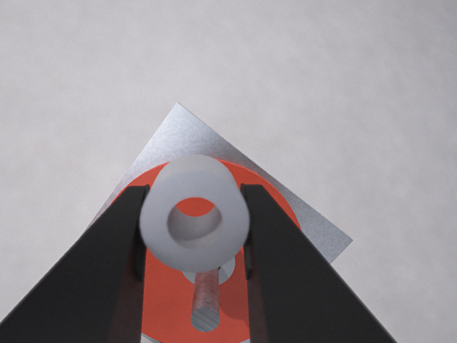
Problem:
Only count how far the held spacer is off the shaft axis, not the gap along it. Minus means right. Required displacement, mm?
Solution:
-6.2 mm
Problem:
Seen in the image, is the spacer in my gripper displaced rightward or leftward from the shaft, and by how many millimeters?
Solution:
Leftward, 6.2 mm
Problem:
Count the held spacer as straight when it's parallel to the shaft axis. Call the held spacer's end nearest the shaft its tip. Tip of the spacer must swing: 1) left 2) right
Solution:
2
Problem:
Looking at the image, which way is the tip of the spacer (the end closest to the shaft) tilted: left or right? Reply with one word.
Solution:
left
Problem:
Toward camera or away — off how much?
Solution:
43.2 mm toward the camera.
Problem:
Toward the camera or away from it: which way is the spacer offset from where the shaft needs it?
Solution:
Toward
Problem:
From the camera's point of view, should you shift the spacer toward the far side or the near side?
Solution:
The far side
